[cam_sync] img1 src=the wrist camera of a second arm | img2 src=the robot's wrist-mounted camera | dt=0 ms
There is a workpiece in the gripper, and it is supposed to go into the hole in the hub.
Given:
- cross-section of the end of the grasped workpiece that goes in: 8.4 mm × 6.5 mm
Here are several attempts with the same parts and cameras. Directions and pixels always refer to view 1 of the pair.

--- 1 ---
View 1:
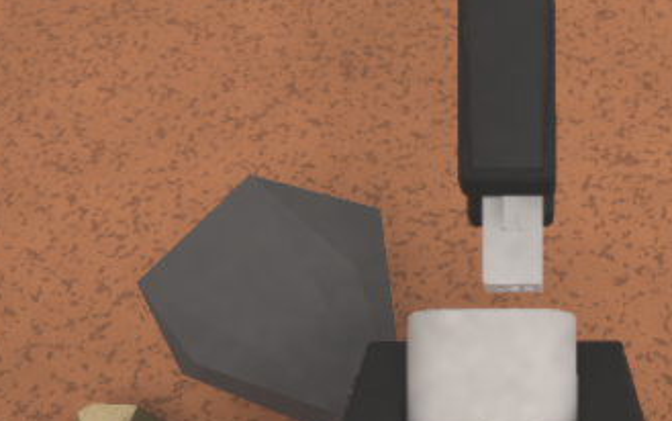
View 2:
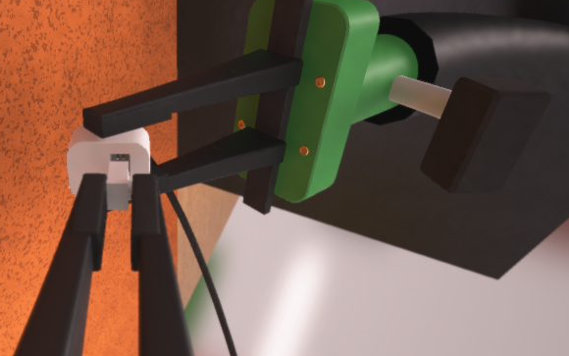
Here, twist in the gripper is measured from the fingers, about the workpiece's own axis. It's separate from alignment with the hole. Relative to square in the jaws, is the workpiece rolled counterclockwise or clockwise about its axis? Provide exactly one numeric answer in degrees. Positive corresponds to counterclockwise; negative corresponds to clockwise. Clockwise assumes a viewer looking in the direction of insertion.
0
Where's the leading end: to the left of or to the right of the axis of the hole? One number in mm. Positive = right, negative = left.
-0.1
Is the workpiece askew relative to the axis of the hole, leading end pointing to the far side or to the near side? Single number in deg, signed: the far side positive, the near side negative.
0
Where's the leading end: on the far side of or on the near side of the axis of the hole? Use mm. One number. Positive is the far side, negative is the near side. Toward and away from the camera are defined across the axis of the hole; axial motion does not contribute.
0.1

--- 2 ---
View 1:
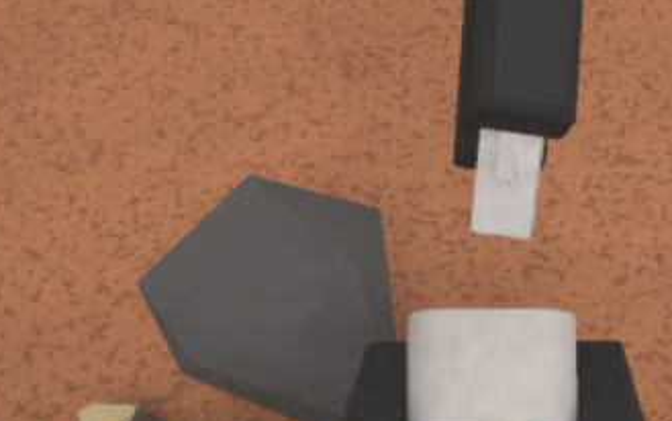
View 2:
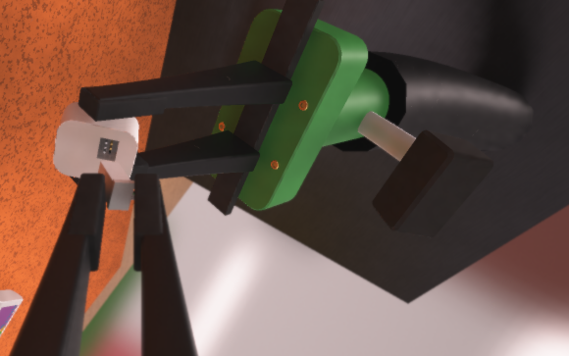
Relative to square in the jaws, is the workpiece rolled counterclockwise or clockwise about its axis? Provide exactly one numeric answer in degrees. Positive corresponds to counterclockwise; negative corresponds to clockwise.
-15
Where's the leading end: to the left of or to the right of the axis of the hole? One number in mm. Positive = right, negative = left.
-1.7
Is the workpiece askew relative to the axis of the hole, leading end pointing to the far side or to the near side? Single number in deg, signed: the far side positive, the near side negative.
20
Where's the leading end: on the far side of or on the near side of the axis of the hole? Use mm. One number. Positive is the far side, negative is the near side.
-0.8

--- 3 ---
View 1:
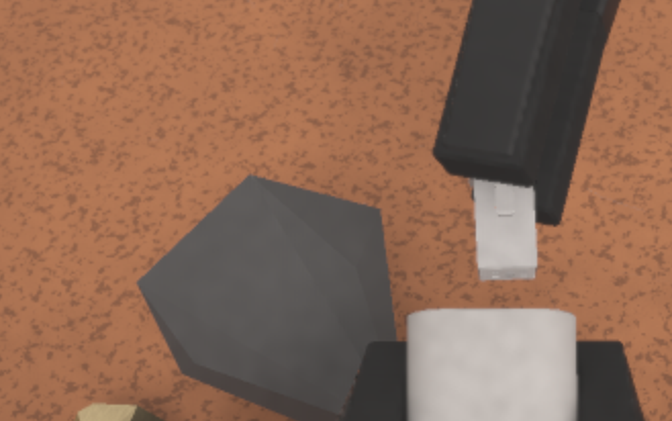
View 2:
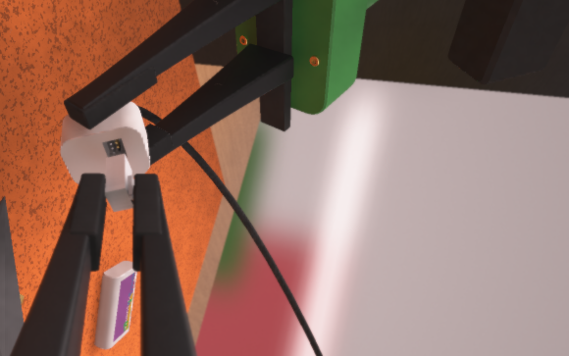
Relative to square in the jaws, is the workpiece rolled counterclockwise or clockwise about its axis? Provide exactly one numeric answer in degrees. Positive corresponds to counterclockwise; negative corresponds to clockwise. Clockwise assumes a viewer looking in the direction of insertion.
16
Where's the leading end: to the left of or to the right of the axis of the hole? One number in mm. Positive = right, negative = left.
-0.9
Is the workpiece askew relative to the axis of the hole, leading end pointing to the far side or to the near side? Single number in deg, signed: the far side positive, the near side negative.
-2
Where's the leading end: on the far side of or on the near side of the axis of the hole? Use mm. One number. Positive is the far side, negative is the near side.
-1.1

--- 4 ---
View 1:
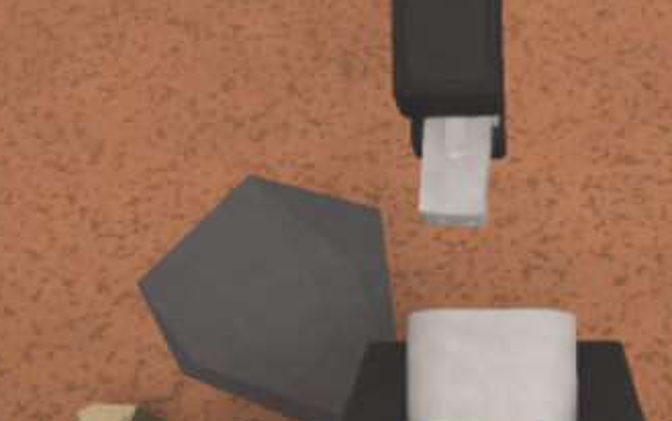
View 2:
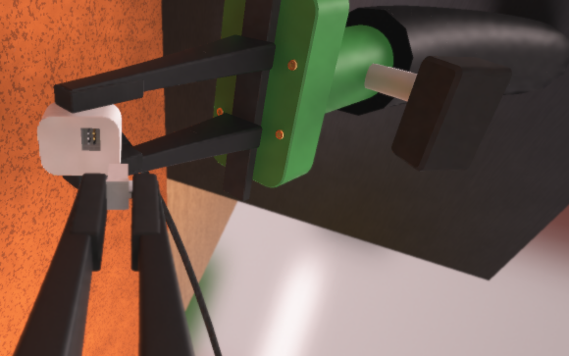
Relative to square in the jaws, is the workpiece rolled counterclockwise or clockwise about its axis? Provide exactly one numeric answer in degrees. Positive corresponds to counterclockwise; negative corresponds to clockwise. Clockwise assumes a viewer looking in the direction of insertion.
0
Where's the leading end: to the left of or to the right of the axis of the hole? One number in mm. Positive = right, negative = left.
-8.4
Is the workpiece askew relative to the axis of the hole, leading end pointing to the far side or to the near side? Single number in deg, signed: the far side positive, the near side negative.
1
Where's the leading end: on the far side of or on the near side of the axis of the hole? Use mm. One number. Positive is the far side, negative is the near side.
-9.9

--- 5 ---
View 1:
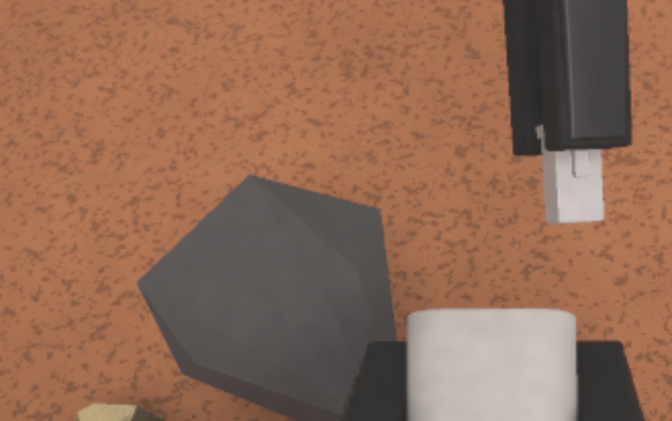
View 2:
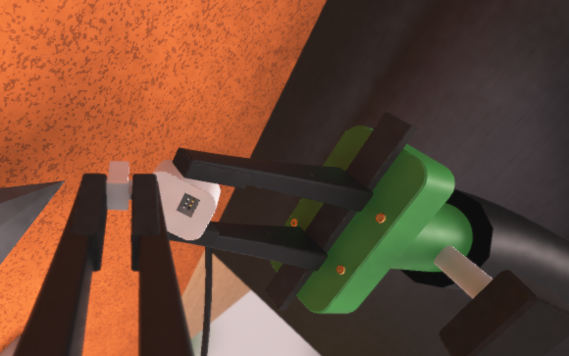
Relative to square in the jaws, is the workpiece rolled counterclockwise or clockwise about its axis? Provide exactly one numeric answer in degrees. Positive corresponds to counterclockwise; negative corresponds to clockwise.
-1
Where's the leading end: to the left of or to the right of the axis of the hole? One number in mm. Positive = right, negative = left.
9.8
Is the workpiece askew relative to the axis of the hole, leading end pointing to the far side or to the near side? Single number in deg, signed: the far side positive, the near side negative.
17
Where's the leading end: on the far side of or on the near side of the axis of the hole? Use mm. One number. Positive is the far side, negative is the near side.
27.3

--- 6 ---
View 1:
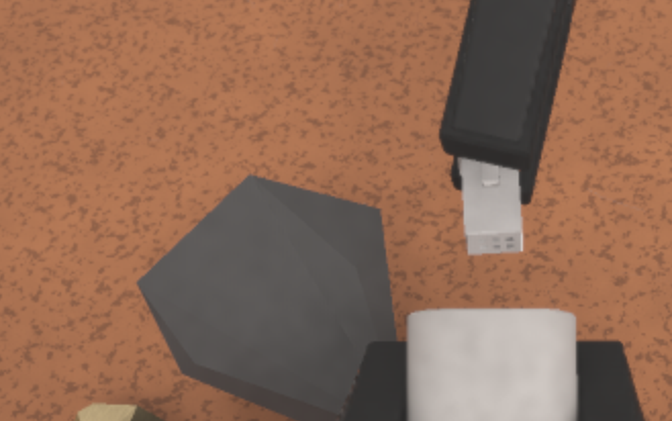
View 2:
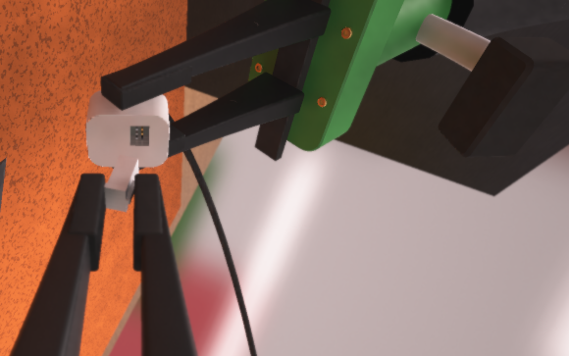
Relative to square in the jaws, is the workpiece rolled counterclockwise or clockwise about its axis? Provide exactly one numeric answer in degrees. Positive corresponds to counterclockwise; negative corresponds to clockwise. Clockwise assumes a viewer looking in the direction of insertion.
0
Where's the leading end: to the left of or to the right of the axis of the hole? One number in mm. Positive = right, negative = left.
-2.8
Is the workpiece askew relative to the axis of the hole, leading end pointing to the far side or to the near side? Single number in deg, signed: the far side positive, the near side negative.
-15
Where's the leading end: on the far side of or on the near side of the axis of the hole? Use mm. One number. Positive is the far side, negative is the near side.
3.5
